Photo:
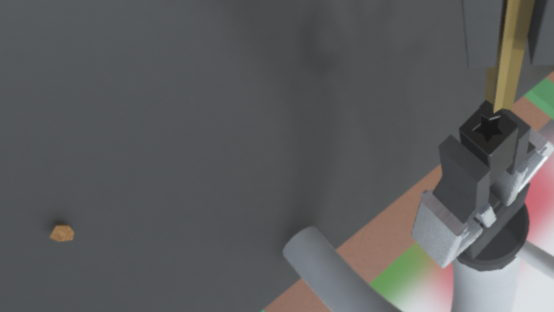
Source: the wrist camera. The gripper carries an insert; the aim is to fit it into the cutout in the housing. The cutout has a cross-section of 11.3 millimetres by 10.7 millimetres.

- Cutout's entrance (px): (488, 127)
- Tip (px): (500, 100)
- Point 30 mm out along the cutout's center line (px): (489, 90)
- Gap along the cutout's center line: 13 mm
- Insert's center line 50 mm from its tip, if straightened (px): (506, 15)
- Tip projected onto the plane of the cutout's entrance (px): (499, 115)

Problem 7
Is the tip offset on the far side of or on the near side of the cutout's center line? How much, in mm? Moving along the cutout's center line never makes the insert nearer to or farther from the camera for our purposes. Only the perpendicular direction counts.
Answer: Far side, 5 mm

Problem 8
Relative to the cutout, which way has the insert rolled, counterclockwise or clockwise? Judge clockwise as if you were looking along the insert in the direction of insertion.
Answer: Clockwise

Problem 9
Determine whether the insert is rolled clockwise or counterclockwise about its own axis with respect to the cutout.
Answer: Clockwise

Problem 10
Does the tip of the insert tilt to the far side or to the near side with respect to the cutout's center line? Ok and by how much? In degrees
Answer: Near side, 1.8°

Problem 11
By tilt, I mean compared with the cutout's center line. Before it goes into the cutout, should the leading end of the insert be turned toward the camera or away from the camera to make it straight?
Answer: away
